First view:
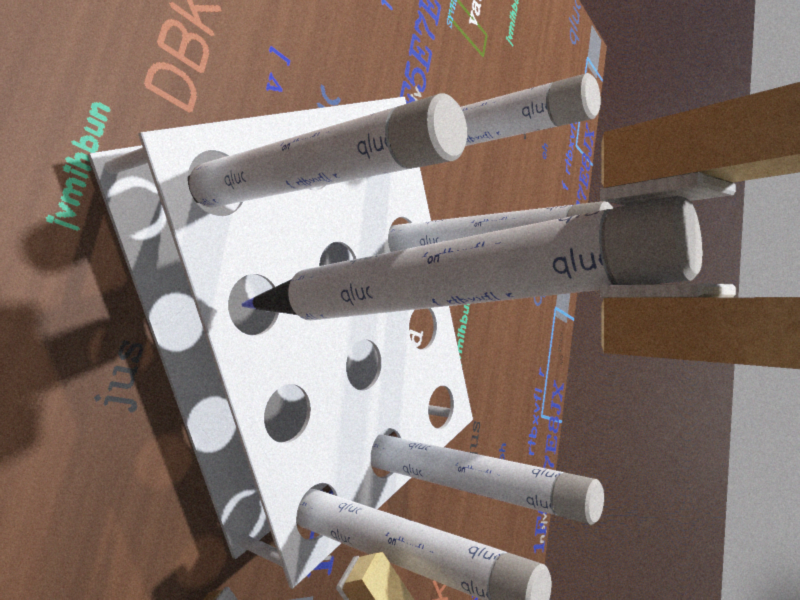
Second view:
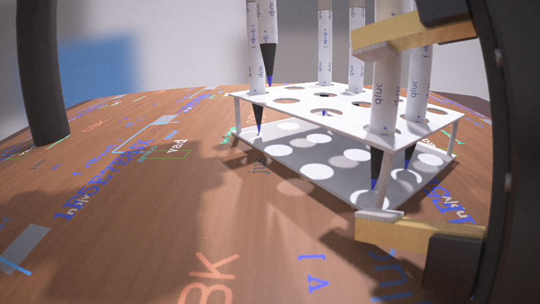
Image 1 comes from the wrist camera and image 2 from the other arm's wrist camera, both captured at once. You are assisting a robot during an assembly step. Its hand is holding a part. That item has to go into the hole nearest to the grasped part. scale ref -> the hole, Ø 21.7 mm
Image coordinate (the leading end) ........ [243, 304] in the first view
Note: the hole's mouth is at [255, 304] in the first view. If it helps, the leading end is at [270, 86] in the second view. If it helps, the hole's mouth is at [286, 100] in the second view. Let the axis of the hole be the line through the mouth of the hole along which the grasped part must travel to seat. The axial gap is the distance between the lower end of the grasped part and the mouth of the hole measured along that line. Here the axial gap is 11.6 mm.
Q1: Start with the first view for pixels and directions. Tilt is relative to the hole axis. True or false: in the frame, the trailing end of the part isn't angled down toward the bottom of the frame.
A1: True
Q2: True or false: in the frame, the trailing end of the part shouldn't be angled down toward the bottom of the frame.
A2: False
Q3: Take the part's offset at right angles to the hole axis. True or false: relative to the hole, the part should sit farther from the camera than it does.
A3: True
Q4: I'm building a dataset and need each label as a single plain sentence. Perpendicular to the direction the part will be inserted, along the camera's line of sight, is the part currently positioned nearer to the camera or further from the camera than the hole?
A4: It is positioned nearer to the camera.
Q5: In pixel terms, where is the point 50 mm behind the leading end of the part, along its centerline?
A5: [353, 288]
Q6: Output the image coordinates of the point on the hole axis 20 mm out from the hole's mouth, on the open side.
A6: [291, 305]
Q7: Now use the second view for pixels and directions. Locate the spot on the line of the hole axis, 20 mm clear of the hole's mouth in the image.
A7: [286, 74]
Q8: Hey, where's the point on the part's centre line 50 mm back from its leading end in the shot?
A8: [266, 20]
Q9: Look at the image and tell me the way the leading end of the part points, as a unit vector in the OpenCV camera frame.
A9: [0.05, 0.94, 0.33]
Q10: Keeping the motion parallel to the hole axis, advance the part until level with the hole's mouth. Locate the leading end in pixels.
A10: [270, 101]
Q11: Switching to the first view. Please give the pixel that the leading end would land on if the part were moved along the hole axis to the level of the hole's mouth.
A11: [223, 304]
